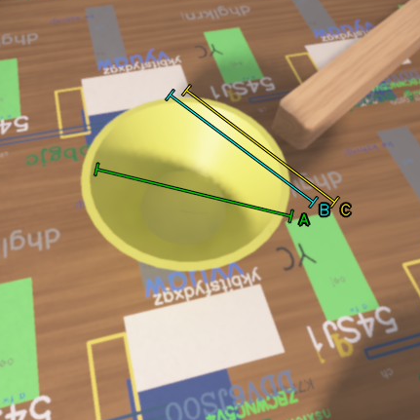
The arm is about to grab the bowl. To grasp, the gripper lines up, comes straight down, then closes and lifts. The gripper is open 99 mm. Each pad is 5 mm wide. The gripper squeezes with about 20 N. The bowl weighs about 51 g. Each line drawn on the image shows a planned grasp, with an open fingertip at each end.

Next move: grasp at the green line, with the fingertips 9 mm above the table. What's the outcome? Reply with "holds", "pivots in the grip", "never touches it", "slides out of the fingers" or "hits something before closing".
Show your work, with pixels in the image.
Open fingertips: [96, 169] and [291, 216]
Way in: clear.
The fingers overlap it by 24 mm from their tips.
Width at the pads: 84 mm
Once gripped, the pads press on it about 5° from head-on.
Weight: about 51 g
Center of mass: [184, 194], 6 mm horizontally from the middle of where it's gripped
The pads can hold that.
Answer: holds
